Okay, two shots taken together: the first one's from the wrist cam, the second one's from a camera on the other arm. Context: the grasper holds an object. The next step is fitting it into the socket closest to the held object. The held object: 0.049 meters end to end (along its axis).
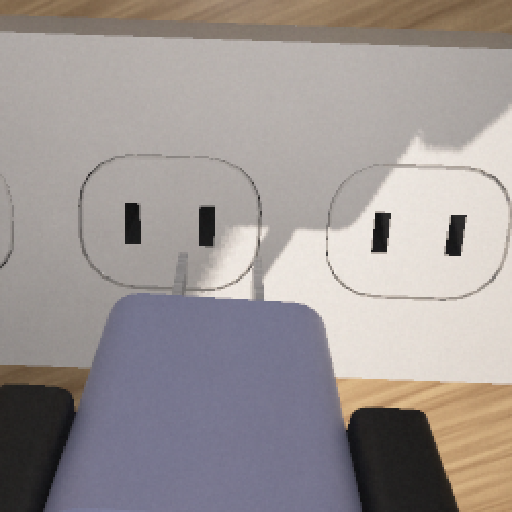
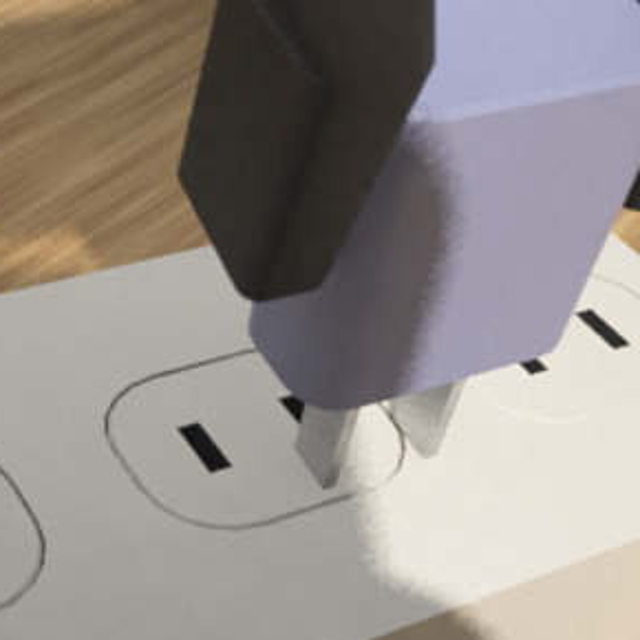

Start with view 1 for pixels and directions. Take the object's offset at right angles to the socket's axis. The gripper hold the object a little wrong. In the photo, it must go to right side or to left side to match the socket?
Left side
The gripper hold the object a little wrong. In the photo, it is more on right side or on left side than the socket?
Right side
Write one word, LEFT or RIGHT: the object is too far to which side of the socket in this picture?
RIGHT
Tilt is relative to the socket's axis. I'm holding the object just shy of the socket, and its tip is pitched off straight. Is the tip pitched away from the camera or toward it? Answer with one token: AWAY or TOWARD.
TOWARD
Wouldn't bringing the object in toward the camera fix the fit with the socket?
Yes
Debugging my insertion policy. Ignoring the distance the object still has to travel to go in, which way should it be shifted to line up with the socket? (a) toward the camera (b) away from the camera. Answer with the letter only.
a
